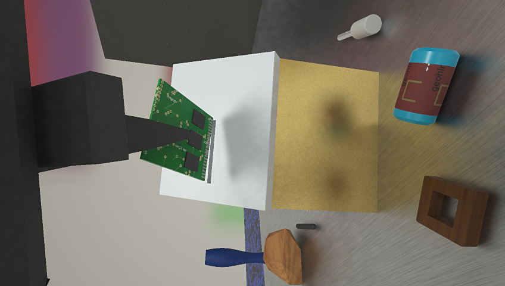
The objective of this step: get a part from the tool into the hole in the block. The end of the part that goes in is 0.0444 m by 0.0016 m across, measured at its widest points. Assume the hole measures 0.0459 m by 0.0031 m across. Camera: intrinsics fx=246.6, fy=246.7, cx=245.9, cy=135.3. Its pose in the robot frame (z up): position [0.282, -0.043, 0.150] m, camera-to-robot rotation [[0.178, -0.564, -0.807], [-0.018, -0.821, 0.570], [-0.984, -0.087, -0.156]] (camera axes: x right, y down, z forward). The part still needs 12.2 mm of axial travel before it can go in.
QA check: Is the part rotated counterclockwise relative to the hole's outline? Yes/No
Yes
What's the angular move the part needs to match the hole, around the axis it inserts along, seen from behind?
6 degrees clockwise
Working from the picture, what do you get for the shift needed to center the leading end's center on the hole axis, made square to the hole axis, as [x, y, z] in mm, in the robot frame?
[-3.1, 0.1, 4.1]
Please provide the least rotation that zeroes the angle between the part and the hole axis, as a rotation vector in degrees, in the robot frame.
[8, -1, -11]
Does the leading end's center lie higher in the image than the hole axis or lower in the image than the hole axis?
higher
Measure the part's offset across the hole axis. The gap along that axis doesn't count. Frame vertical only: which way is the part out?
Toward the top
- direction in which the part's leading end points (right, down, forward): [0.44, 0.36, 0.83]
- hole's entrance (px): (211, 151)
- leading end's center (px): (208, 148)
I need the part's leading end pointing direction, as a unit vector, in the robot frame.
[-0.79, 0.17, -0.59]
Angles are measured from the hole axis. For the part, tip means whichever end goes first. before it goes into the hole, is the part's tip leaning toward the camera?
yes
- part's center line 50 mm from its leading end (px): (152, 116)
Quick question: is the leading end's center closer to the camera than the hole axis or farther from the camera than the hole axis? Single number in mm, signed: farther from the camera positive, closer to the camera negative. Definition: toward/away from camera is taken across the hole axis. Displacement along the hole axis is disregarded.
-4.9
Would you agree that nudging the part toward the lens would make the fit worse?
Yes
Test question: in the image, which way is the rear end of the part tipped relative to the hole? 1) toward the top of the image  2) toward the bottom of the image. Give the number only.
1
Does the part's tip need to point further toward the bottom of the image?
No
